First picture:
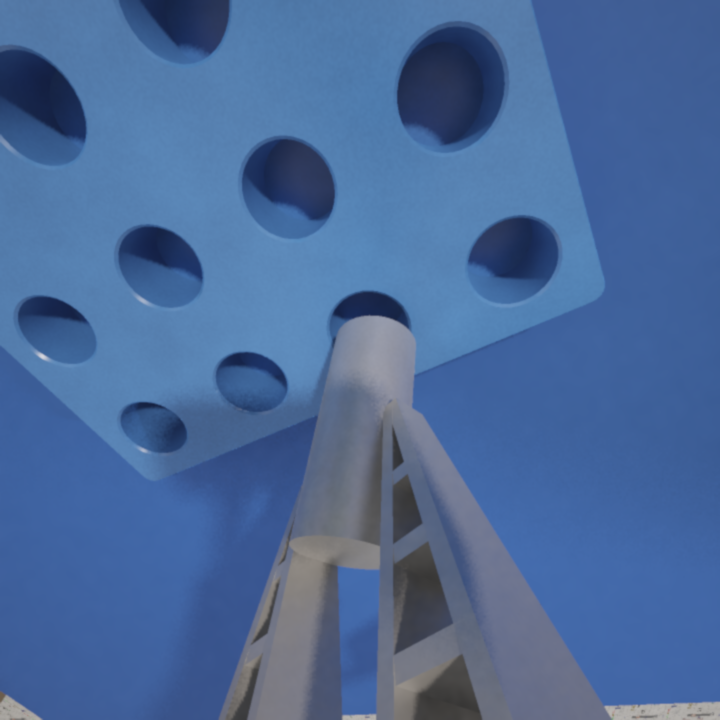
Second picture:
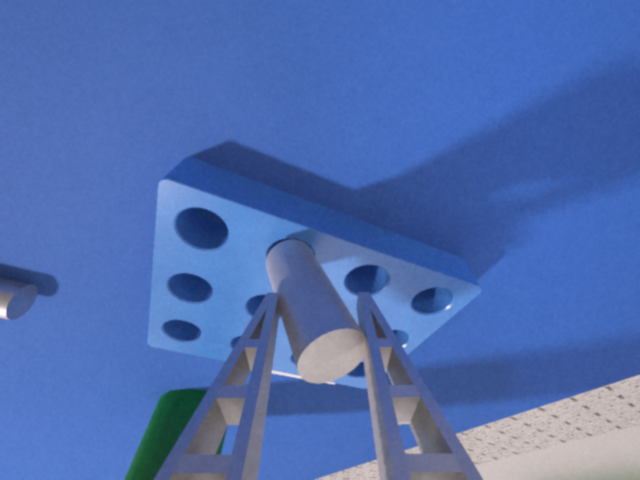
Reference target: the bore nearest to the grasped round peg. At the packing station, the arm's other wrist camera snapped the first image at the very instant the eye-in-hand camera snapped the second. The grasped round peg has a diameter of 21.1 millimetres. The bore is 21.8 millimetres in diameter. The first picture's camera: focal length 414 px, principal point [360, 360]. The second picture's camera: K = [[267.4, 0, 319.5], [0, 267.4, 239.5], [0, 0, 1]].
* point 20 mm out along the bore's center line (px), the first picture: [366, 369]
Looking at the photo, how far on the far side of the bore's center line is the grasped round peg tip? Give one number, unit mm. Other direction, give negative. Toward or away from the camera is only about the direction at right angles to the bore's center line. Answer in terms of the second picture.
-2.5
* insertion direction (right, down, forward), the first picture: [0.05, -0.51, 0.86]
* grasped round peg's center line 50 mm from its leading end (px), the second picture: [331, 351]
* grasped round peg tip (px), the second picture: [289, 260]
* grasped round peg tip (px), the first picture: [375, 344]
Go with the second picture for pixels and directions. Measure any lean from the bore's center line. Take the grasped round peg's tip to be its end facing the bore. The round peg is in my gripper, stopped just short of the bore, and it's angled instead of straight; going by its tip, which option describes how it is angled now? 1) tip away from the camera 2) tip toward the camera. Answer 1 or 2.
1
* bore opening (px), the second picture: [291, 258]
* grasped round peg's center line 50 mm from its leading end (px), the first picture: [346, 542]
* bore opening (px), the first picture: [368, 330]
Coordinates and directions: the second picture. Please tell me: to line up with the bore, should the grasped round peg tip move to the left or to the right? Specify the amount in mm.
right, 0.4 mm
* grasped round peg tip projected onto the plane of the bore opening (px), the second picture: [290, 253]
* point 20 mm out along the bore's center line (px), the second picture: [287, 290]
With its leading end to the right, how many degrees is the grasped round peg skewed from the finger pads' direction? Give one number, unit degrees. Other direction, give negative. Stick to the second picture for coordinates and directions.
-18.9
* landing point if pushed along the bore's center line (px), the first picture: [376, 335]
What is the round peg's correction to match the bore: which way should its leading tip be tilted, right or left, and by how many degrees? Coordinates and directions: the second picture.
Right, 17.3 degrees
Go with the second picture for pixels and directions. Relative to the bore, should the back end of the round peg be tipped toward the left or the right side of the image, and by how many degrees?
Toward the left side, 17.3 degrees
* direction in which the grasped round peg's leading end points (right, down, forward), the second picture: [-0.33, -0.45, 0.83]
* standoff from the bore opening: 4.8 mm
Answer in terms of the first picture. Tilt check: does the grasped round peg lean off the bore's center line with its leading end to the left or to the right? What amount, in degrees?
right, 4.3°
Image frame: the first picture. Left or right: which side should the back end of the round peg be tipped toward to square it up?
Right
